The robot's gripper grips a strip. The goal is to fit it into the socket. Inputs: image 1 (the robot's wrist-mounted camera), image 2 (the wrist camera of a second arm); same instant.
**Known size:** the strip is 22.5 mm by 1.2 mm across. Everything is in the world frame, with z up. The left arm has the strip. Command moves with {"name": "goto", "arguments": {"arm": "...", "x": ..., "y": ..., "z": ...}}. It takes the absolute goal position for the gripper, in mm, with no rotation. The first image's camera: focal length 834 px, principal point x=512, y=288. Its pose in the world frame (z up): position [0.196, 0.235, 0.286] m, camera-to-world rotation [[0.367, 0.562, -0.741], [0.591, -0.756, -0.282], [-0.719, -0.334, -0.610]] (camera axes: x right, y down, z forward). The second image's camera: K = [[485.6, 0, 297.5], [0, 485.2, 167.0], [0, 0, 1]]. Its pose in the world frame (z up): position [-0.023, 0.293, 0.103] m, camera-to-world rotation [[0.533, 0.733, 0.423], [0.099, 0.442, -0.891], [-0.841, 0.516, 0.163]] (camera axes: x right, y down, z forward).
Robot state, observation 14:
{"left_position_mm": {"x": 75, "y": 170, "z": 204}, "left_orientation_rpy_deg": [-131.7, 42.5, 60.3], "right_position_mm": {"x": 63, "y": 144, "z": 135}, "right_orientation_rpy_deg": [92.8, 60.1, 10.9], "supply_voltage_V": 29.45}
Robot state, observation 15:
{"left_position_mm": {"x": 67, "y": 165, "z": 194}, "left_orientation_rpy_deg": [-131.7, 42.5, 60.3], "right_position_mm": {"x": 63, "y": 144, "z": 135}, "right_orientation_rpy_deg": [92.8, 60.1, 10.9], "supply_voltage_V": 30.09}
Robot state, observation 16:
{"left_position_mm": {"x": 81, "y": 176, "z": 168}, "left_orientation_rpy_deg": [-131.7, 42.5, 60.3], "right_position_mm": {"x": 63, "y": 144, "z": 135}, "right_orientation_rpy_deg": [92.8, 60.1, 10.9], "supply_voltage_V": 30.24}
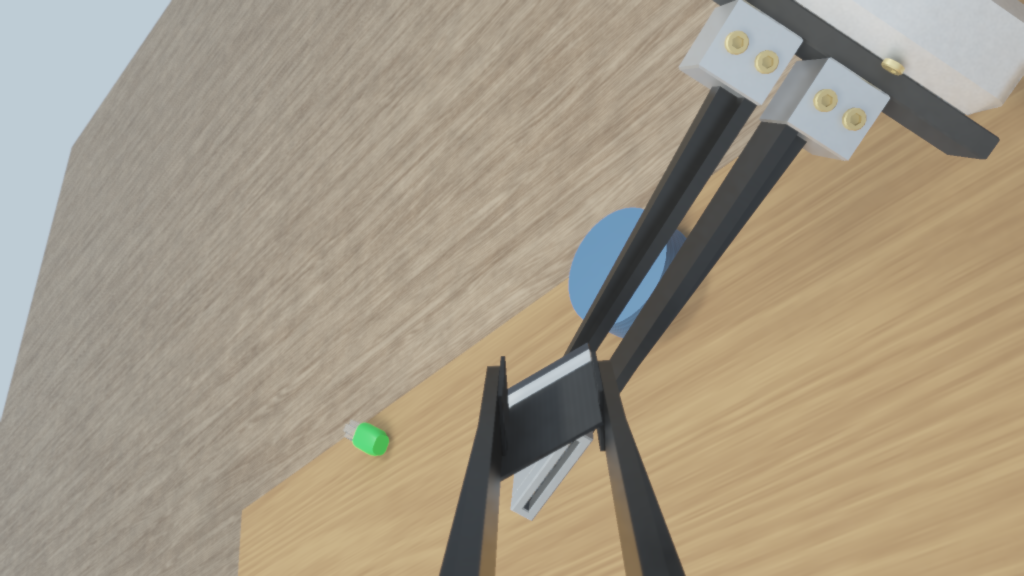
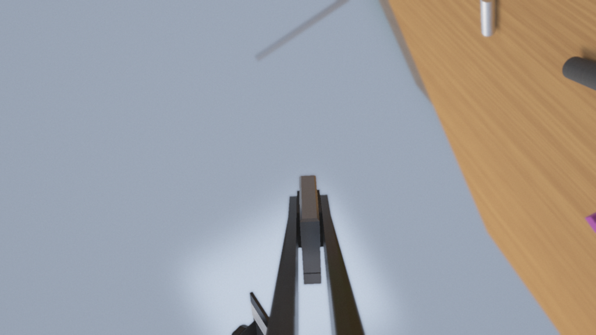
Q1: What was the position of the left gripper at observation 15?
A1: {"x": 67, "y": 165, "z": 194}
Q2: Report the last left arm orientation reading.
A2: [-131.7, 42.5, 60.3]
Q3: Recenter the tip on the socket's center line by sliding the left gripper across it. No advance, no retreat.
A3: {"name": "goto", "arguments": {"arm": "left", "x": 89, "y": 154, "z": 151}}
